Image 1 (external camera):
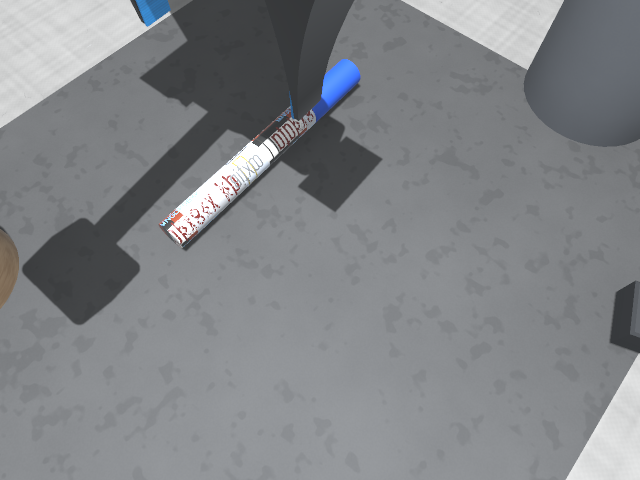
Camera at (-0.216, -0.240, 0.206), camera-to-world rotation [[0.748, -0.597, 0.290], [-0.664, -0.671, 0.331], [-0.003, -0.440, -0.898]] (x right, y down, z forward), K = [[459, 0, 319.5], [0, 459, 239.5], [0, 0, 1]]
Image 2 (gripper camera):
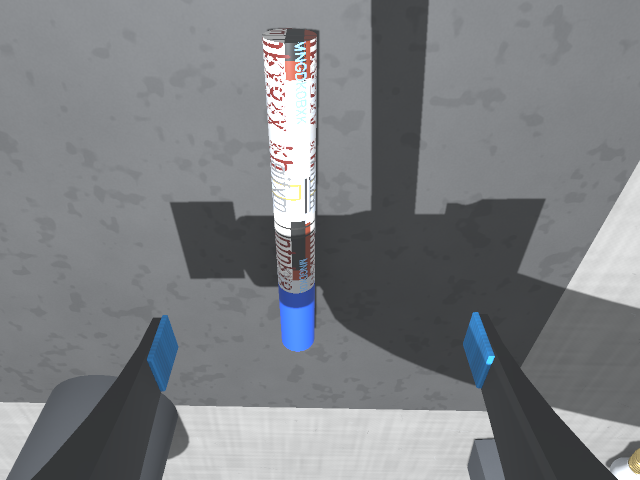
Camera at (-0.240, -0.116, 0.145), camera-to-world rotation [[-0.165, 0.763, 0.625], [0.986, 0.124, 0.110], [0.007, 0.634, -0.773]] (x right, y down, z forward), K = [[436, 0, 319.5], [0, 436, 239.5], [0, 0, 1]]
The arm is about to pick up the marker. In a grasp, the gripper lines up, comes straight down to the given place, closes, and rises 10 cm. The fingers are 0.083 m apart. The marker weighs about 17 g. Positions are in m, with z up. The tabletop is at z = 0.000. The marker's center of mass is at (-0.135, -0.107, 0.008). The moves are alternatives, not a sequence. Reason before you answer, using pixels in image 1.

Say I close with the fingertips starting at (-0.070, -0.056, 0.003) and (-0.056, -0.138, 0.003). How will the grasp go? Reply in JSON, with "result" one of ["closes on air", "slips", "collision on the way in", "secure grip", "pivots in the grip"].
Open fingertips: (300, 45) and (411, 109)
Their height above the table: 0.003 m
Way in: clear.
The fingers overlap it by 0.013 m from their tips.
Width at the pads: 0.015 m
Once gripped, the pads press on it head-on.
Weight: about 17 g
Center of mass: (269, 145), 0.069 m horizontally from the middle of where it's gripped
The pads can hold that.
Answer: {"result": "secure grip"}

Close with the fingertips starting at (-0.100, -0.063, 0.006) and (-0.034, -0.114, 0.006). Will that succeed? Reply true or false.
Open fingertips: (269, 70) and (408, 62)
Their height above the table: 0.006 m
Way in: clear.
The fingers overlap it by 0.010 m from their tips.
They meet a corner or a slope.
That's too steep for friction to hold.
Answer: false

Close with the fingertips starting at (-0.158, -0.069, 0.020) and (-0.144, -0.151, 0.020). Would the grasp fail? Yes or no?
Open fingertips: (187, 110) and (310, 195)
Their height above the table: 0.020 m
Way in: clear.
Between the pads: nothing. They close 0.004 m short of it.
Answer: Yes

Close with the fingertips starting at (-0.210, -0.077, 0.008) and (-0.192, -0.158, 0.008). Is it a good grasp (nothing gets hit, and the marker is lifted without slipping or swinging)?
Open fingertips: (118, 188) and (242, 278)
Their height above the table: 0.008 m
Way in: clear.
The fingers overlap it by 0.008 m from their tips.
Width at the pads: 0.015 m
Once gripped, the pads press on it about 5° from head-on.
Weight: about 17 g
Center of mass: (269, 145), 0.067 m horizontally from the middle of where it's gripped
The pads can hold that.
Answer: Yes.
